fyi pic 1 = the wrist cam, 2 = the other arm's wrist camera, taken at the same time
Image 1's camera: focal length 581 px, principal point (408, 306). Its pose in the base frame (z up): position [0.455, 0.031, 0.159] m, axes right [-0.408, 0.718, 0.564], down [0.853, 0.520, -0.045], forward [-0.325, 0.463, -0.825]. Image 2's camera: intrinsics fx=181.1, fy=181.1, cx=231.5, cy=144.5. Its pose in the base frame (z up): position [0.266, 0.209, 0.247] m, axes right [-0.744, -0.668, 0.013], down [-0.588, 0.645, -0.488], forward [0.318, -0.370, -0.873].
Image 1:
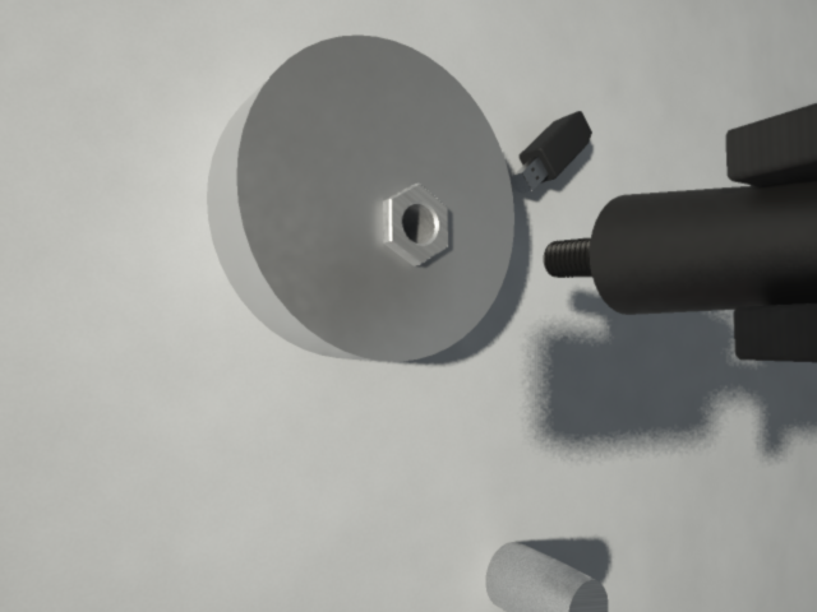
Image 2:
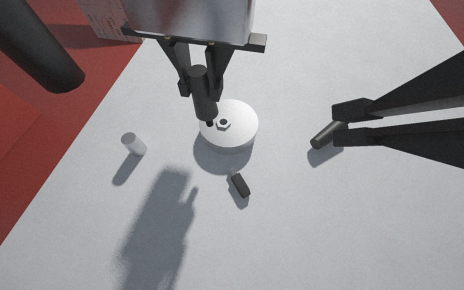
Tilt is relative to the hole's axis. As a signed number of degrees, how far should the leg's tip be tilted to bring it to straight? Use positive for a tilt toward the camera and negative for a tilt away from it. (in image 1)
+2.6°
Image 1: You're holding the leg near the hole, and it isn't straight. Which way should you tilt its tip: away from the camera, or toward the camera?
toward
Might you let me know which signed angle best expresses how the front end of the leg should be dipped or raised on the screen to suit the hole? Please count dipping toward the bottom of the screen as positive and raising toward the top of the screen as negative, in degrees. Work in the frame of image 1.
+3.3°
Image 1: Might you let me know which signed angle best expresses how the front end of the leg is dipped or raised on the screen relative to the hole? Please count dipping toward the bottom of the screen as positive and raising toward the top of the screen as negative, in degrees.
-3.3°
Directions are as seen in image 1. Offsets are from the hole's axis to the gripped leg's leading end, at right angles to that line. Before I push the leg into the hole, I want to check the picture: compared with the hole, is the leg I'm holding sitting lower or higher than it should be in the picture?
lower
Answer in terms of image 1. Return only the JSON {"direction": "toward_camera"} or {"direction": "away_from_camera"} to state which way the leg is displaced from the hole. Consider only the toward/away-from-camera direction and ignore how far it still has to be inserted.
{"direction": "away_from_camera"}
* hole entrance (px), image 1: (420, 223)
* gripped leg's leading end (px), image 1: (555, 259)
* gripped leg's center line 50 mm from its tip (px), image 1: (750, 247)
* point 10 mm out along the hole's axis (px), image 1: (442, 217)
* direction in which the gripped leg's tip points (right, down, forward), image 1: [-0.54, -0.02, 0.84]
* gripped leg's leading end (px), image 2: (210, 124)
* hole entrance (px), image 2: (223, 121)
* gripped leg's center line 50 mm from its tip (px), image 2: (203, 95)
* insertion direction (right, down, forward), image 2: [-0.01, 0.49, 0.87]
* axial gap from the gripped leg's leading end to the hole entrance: 25 mm
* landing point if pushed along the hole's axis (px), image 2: (211, 134)
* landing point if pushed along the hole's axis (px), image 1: (490, 268)
